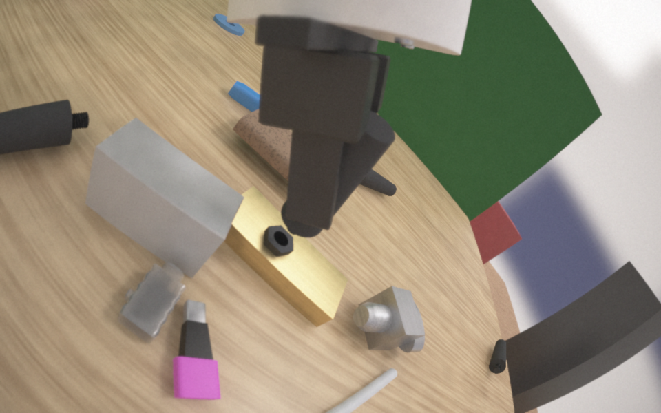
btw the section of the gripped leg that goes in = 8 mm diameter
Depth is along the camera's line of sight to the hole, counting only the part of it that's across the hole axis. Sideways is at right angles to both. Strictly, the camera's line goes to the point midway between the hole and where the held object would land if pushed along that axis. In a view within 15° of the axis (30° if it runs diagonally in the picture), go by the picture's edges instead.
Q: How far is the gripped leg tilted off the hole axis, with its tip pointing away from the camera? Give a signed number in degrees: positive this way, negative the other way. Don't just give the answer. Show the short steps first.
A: If it were straight, the gripped leg would be seen about 53° from end-on
It's seen about 36° from end-on
Its back end leans 53 - 36 = 17° toward the camera, so its tip points away from the camera
=> 17
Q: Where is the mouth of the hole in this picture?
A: (281, 238)
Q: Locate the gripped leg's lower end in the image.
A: (294, 228)
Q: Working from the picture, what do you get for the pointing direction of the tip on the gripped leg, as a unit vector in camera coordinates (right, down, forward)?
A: [-0.46, 0.52, 0.72]
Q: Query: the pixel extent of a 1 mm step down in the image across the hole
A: 2.1
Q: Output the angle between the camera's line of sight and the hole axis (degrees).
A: 50
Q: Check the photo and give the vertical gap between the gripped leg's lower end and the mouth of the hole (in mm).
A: 10.2
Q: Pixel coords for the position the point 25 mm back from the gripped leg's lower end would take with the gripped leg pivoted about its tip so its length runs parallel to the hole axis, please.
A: (329, 196)
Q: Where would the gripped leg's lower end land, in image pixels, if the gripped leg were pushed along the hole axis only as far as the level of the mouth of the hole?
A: (281, 239)
